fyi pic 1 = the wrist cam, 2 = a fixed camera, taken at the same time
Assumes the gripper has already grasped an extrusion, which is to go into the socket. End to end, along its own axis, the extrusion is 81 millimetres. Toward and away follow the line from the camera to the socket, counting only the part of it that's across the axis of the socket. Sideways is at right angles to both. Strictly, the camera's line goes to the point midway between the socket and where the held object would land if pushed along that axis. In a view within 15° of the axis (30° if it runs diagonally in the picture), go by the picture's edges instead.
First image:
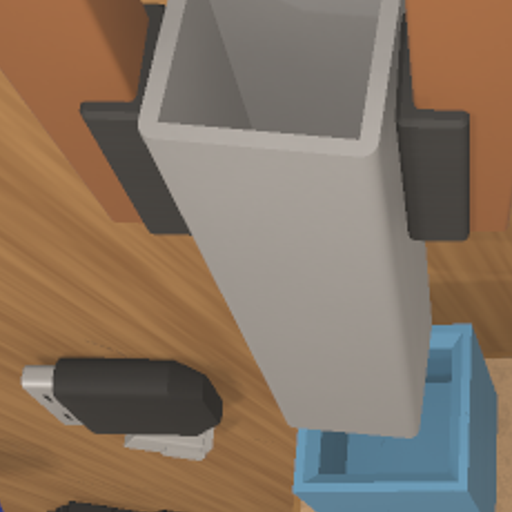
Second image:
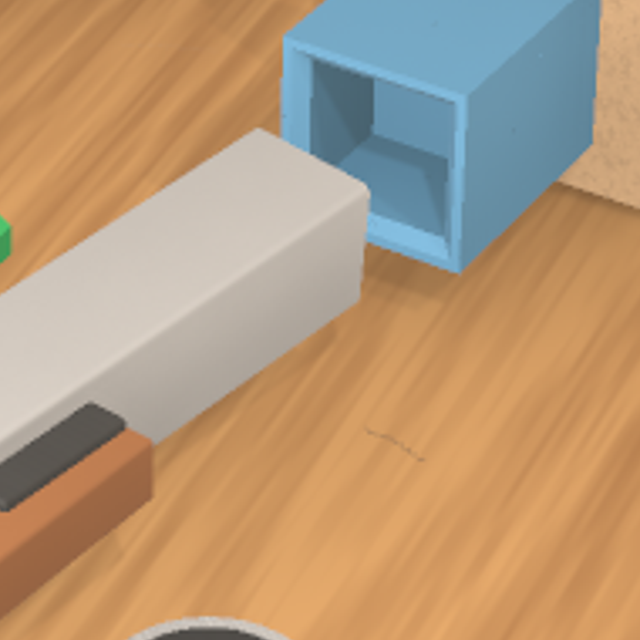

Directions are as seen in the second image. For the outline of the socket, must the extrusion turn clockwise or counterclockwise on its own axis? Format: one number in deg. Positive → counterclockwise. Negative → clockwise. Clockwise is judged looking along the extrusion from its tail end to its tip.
4
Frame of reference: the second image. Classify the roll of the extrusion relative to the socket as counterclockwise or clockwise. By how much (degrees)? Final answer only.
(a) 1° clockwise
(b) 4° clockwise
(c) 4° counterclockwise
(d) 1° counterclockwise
b
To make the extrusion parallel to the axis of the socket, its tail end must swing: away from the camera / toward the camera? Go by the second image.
toward
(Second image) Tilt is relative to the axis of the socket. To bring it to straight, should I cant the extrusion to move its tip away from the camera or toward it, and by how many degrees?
Tip away from the camera, 5°
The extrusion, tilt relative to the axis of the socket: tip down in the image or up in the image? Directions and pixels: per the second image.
down
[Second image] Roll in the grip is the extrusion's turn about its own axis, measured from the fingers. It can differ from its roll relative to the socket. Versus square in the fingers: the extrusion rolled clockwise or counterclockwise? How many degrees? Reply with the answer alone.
clockwise, 4°
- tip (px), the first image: (360, 370)
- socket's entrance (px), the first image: (383, 406)
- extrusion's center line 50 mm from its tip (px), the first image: (320, 217)
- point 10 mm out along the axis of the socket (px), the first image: (371, 387)
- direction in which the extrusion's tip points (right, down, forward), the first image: [-0.02, 0.38, 0.93]
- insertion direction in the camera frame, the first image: [0.11, 0.37, 0.92]
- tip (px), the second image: (306, 215)
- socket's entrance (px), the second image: (370, 155)
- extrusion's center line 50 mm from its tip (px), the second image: (60, 382)
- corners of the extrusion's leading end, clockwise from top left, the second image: (253, 124), (370, 186), (358, 306), (243, 243)
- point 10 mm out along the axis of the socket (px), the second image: (334, 188)
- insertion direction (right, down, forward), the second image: [0.57, -0.41, 0.71]
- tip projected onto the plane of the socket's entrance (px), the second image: (371, 156)
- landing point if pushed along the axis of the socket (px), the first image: (383, 404)
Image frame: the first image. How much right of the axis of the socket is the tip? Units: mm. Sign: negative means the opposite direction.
0.0
